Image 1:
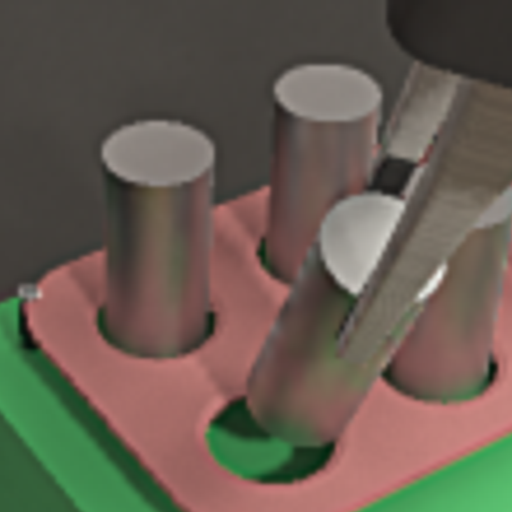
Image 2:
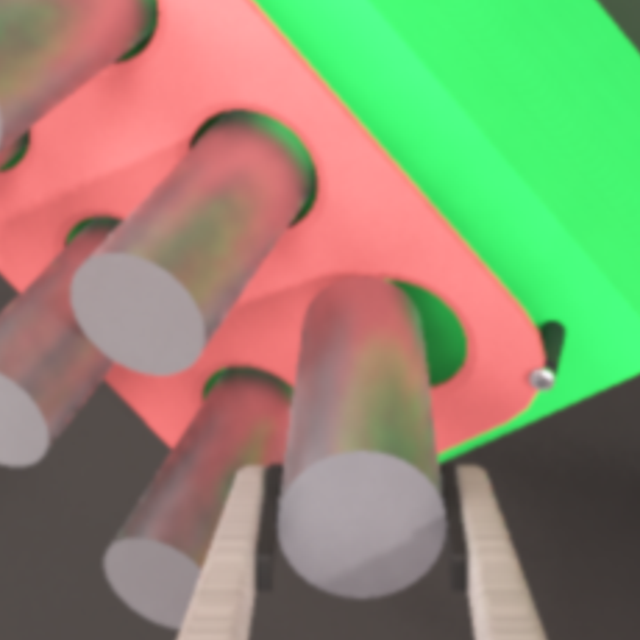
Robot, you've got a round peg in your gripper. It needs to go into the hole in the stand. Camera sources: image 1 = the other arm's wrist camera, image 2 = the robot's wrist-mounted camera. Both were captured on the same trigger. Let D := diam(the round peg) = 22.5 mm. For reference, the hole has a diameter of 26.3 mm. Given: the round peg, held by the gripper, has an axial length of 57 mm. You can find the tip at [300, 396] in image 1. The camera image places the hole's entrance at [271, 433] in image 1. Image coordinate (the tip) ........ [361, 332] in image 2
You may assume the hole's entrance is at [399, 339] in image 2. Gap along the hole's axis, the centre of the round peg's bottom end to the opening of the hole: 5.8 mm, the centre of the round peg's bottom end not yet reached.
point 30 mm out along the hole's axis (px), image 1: [279, 319]
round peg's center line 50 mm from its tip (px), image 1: [371, 268]
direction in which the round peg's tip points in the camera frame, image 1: [-0.19, 0.53, 0.83]
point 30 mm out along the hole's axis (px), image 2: [349, 451]
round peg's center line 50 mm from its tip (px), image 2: [361, 494]
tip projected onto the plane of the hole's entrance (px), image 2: [371, 313]
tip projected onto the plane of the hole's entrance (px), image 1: [298, 417]
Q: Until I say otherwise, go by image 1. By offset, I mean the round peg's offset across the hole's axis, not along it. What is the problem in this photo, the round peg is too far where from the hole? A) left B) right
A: B
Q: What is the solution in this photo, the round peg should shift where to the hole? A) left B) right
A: A
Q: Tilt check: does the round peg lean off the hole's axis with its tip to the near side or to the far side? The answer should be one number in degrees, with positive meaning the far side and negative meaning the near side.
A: 19
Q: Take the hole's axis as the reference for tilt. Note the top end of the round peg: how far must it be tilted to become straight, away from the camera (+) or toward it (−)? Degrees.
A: 19°
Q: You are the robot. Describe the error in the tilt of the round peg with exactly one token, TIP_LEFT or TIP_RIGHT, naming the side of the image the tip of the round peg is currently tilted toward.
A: TIP_LEFT
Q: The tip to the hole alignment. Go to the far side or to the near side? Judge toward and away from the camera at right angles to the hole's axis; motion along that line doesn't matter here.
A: near side
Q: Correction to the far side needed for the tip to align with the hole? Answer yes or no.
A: no
